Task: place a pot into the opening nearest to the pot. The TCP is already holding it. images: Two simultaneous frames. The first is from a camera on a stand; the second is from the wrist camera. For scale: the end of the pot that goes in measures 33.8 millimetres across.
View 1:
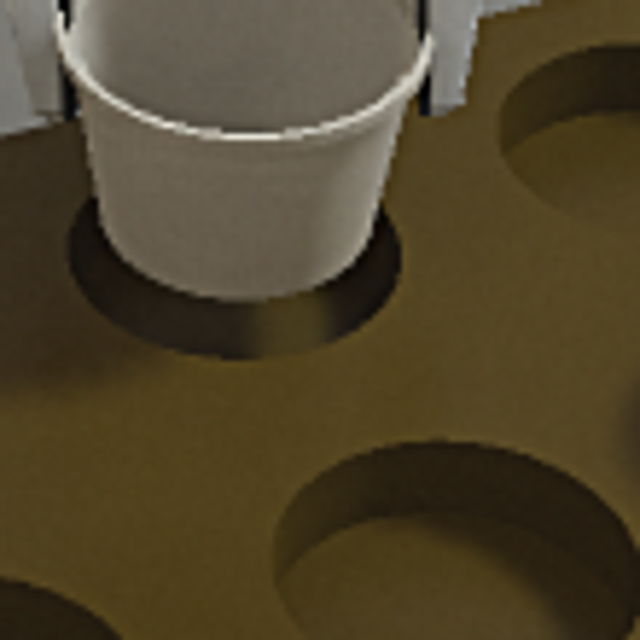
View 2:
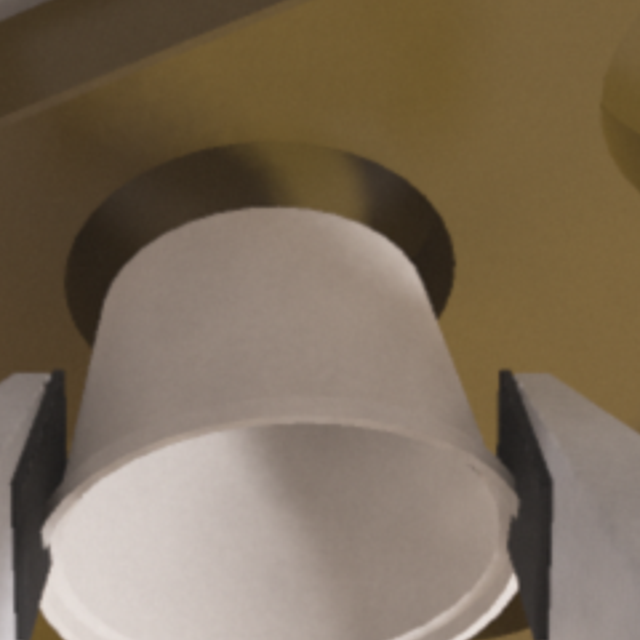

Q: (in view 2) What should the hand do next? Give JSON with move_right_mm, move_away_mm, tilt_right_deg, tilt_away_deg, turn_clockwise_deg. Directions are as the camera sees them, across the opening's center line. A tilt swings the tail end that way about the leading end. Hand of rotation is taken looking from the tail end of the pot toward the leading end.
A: {"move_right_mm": -0.1, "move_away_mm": 0.6, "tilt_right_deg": 0, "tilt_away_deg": 0, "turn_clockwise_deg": 0}
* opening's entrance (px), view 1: (233, 249)
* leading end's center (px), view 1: (236, 211)
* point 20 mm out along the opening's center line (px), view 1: (239, 124)
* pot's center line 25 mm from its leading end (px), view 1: (242, 51)
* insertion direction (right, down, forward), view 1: [0.03, 0.80, 0.60]
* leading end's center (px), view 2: (264, 321)
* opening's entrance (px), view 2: (261, 284)
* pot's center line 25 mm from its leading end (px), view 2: (280, 529)
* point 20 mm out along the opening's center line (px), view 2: (272, 437)
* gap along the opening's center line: 6 mm
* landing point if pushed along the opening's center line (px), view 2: (261, 280)
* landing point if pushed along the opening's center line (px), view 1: (234, 246)
